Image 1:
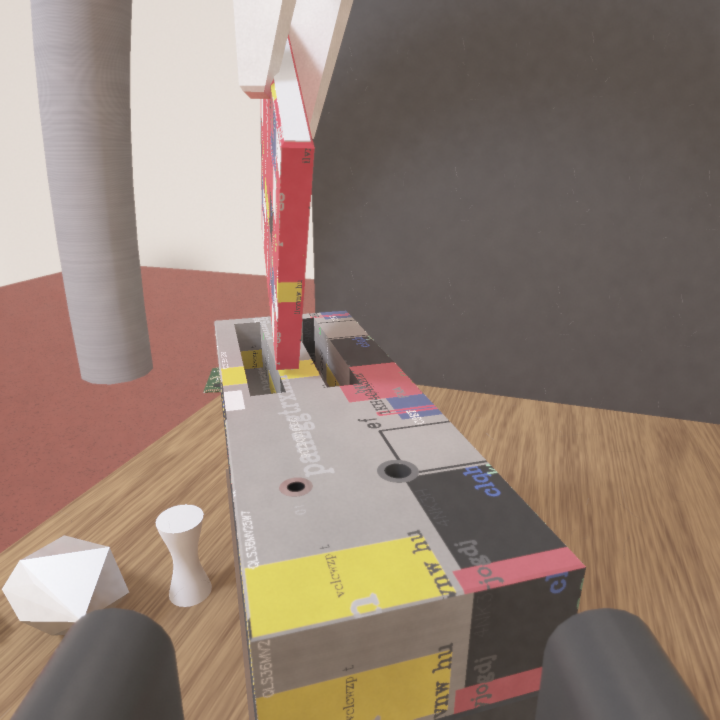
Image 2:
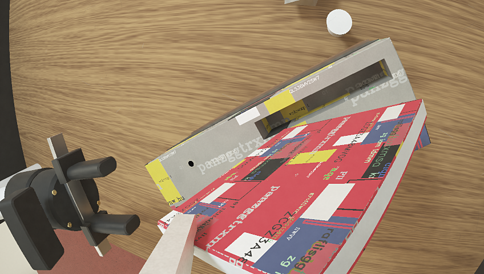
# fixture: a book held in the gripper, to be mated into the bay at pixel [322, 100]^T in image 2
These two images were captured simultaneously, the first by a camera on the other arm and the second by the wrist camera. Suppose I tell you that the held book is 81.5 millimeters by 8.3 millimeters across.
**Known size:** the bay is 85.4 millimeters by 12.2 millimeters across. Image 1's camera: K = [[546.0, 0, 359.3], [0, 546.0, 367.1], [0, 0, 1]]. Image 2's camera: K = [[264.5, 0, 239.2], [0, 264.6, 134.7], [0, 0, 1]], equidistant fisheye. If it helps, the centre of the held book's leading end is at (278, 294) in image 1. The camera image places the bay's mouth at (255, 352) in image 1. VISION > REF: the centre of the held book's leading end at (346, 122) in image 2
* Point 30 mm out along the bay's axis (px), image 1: (250, 280)
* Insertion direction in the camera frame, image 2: [0.32, -0.30, 0.90]
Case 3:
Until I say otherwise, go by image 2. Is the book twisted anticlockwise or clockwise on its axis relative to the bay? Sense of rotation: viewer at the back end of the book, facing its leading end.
Clockwise
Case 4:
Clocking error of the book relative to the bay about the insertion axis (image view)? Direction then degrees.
CW 3.6 deg
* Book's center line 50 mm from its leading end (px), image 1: (280, 188)
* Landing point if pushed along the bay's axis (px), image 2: (343, 112)
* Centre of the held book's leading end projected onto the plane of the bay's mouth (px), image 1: (281, 343)
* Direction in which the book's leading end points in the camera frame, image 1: [-0.13, 0.62, 0.78]
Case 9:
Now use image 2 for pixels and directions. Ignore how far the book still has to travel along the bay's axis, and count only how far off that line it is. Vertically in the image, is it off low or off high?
Low
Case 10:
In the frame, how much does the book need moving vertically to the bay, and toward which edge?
5.7 mm, toward the top edge
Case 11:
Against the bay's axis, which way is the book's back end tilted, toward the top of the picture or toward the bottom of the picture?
Down
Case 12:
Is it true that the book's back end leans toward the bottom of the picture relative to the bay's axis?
Yes
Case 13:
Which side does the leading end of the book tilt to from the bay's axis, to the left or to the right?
Right
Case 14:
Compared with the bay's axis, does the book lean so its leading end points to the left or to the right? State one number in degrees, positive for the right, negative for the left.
26.1
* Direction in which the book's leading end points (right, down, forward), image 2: [0.69, -0.46, 0.56]
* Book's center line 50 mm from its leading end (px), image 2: (287, 181)
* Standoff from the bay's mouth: 21.7 mm
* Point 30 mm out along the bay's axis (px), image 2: (320, 112)
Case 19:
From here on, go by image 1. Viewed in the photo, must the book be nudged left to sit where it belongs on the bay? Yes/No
Yes
